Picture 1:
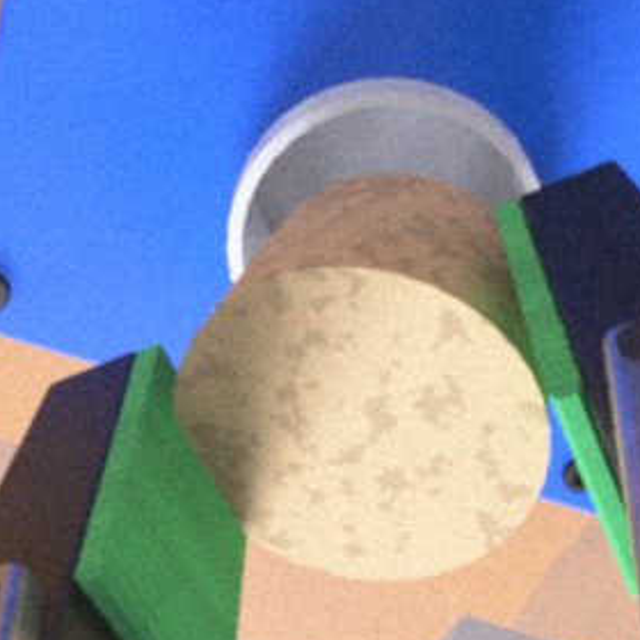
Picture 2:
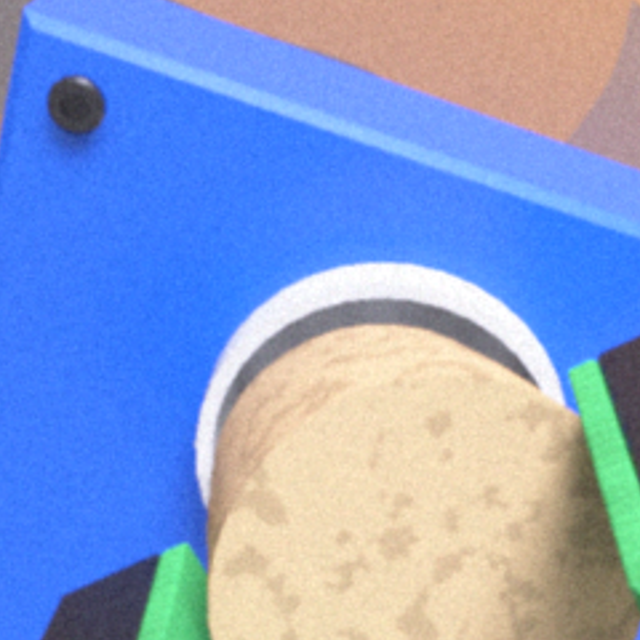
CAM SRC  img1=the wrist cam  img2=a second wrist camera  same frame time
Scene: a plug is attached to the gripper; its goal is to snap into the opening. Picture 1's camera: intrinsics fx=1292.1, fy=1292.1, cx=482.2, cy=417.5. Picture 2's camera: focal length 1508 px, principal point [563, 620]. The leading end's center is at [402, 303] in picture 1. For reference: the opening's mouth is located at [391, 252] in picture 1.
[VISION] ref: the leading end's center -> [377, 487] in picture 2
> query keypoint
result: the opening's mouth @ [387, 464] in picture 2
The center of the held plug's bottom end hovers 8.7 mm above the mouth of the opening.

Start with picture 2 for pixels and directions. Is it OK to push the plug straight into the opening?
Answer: Not yet. Swing the plug's tail end 11° left and 6° away from the camera, pivoting on its leading end. Move the plug 0.8 mm right and 1.7 mm away from the camera. Then slide it straight in.

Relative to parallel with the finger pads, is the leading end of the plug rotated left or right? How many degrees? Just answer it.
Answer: left, 12°
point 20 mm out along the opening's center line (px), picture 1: [400, 339]
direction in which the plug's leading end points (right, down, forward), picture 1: [0.10, -0.56, 0.82]
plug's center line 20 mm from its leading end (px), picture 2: [430, 579]
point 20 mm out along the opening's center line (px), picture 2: [387, 570]
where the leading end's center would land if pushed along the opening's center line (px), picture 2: [378, 446]
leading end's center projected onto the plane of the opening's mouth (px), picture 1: [398, 268]

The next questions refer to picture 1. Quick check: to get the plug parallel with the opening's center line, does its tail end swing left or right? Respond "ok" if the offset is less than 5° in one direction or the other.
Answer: right

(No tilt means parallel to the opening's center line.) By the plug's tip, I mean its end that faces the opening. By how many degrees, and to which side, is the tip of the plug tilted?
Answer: 12° to the right

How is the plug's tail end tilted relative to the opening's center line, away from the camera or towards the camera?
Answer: away
